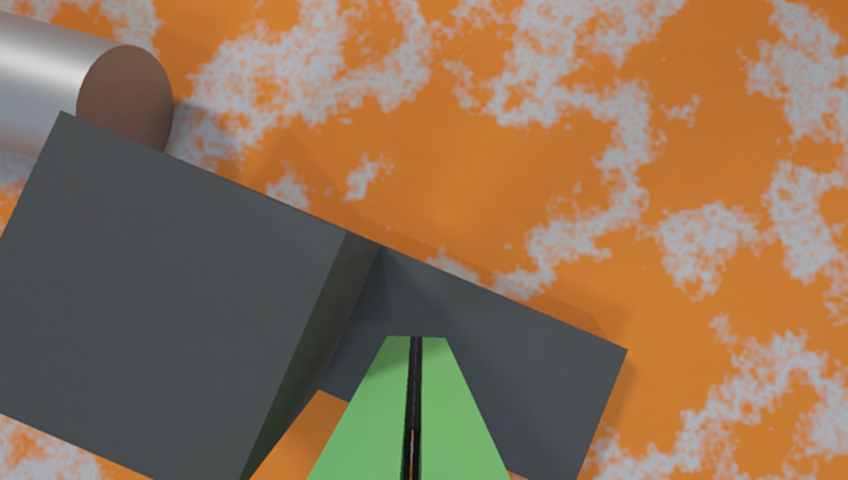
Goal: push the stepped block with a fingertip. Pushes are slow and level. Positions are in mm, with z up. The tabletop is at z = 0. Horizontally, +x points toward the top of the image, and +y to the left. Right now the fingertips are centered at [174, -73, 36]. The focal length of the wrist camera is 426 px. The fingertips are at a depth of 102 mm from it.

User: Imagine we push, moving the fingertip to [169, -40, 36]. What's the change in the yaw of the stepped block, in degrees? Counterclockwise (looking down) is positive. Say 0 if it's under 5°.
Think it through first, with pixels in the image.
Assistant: The push goes from [415, 364] to [272, 385].
In the image, it goes mostly left.
The center of mass is at [302, 309]. Projected to the push's height, it's at [294, 313].
The push's line passes below the center of mass.
Pushing left, below the center of mass, turns it clockwise.
Answer: -17
